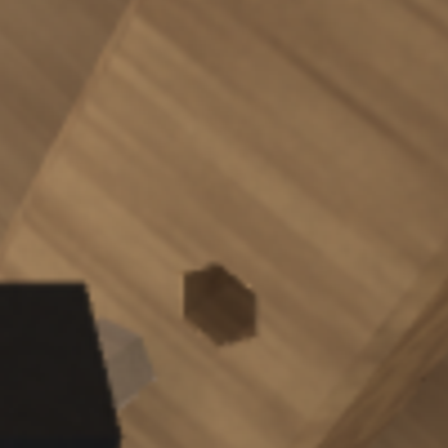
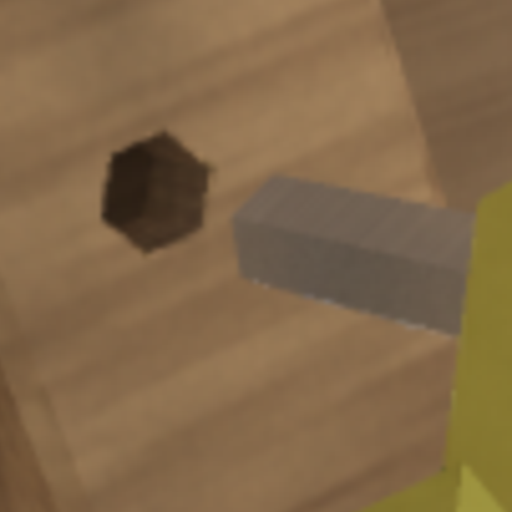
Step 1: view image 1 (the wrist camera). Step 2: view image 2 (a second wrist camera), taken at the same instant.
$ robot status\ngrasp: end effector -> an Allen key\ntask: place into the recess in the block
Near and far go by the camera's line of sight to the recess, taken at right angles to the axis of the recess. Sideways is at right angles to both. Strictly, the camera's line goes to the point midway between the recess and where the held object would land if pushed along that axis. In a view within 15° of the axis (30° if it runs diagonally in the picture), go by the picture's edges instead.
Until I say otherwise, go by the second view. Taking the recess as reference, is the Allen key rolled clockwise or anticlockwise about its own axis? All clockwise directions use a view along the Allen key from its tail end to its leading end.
Anticlockwise
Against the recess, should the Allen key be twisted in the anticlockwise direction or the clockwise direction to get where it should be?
clockwise
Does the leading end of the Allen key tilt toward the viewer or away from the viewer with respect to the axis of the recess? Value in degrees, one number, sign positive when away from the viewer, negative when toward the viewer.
0
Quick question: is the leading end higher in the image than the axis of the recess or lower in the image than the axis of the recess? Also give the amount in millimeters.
1 mm lower
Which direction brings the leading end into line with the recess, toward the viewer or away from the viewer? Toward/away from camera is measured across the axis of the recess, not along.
Toward
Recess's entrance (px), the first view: [217, 307]
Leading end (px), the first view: [119, 356]
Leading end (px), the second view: [280, 233]
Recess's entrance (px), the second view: [158, 193]
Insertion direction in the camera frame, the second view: [-0.59, -0.14, 0.80]
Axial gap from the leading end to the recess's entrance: 10 mm
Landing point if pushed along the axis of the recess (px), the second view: [182, 210]
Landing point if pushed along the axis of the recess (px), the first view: [215, 286]
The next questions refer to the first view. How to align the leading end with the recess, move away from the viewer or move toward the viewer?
Away
